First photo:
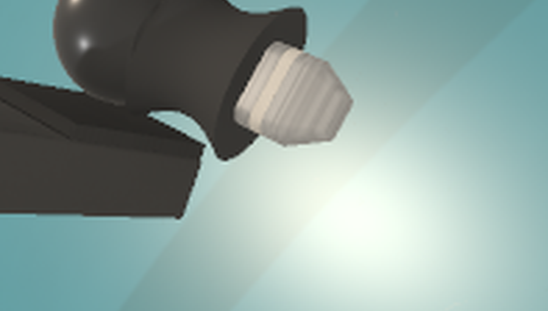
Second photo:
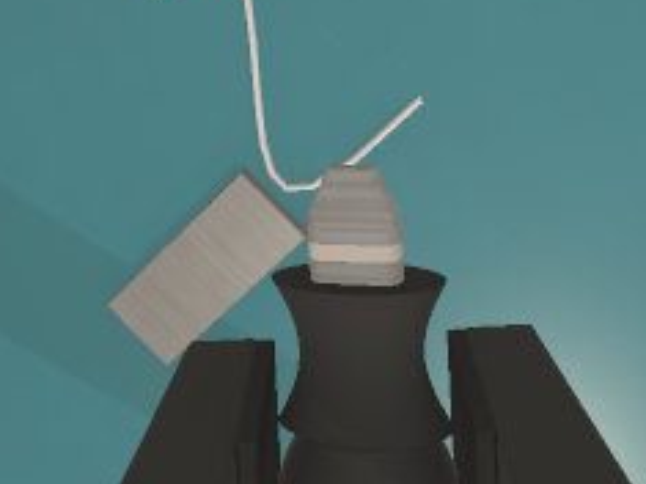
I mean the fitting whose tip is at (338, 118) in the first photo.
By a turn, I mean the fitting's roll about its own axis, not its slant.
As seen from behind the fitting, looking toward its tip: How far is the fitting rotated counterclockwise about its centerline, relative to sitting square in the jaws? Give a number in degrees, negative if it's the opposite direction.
14
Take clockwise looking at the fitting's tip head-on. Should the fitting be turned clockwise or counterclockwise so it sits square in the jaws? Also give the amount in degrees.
14° counterclockwise
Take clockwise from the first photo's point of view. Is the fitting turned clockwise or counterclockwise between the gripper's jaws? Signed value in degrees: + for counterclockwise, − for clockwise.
-14
